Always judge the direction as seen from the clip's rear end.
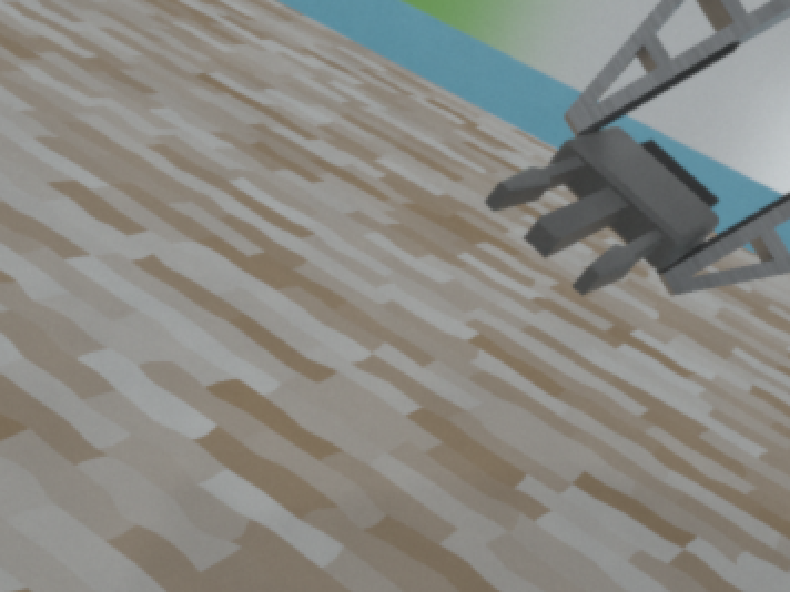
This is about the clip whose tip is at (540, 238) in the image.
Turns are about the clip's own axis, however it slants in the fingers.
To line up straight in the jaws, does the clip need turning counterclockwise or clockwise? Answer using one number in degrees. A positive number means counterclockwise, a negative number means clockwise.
18
